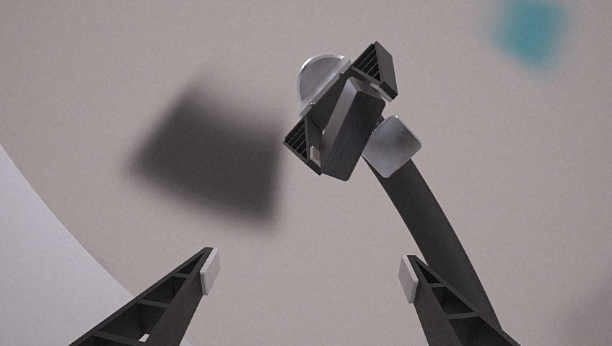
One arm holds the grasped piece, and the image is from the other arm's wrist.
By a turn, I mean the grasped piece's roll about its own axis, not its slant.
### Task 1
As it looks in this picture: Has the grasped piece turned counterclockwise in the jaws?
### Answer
yes
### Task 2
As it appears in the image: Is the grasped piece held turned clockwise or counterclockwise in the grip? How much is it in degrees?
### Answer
20° counterclockwise
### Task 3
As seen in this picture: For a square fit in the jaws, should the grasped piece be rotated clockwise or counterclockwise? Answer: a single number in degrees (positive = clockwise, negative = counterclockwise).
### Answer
+20
